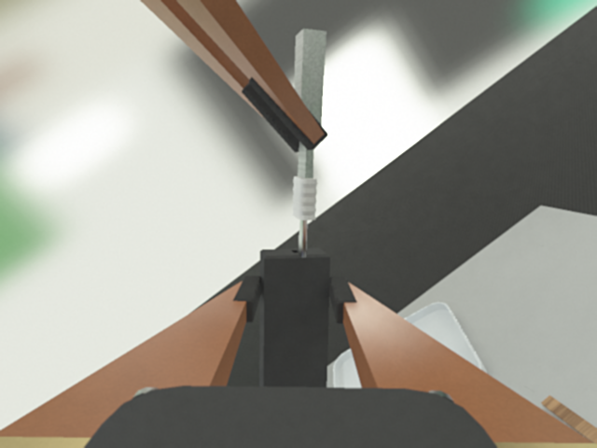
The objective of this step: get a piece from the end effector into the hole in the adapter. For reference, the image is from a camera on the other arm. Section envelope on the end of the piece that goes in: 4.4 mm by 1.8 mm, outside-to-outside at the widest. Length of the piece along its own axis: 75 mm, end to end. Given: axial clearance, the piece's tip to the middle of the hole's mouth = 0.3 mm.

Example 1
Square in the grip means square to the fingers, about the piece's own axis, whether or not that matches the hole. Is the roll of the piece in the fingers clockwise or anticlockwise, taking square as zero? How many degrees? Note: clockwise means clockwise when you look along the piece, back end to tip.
Can't tell exactly from this view: somewhere between 28° clockwise and 11° anticlockwise. I'd look again from closer, or from another side.
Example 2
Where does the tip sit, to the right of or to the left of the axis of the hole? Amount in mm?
right, 3 mm
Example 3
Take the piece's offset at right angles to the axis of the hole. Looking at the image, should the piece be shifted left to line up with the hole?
Yes
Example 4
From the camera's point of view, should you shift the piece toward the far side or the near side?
The far side
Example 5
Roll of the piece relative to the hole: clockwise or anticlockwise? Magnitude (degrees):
Hard to tell from this view: probably between 11° clockwise and 28° anticlockwise. A closer look or another angle would help.
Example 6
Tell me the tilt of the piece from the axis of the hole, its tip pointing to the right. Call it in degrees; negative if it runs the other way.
-1
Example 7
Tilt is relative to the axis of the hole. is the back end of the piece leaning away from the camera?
no
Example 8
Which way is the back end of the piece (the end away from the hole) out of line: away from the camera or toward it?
Toward it
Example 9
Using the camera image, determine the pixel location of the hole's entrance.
(295, 251)
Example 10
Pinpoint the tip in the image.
(302, 255)
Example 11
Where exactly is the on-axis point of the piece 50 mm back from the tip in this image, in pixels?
(307, 112)
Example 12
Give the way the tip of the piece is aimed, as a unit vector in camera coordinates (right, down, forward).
[-0.03, 0.98, 0.20]
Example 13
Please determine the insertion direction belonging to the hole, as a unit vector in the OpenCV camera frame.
[-0.01, 0.99, 0.13]
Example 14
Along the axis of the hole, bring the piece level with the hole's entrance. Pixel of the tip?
(302, 256)
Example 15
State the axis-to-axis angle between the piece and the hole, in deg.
4°
